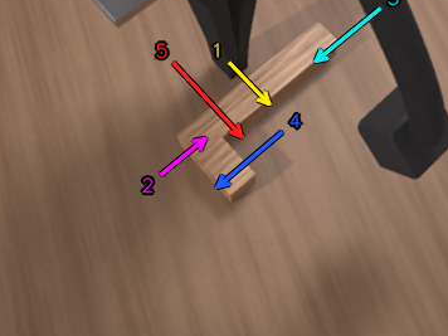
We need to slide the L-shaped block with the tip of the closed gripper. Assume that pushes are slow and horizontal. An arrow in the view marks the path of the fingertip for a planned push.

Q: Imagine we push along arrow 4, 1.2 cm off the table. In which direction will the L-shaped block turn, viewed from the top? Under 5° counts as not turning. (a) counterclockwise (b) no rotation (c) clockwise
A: c
